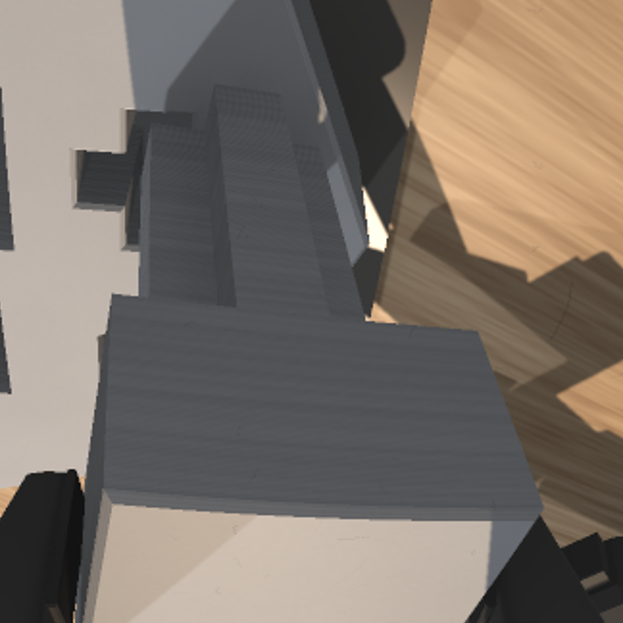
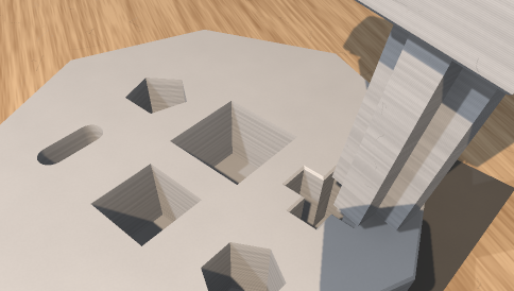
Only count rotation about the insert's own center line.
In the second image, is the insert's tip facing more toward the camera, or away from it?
Away
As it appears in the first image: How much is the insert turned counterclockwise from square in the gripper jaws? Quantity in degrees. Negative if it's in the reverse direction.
-12.7
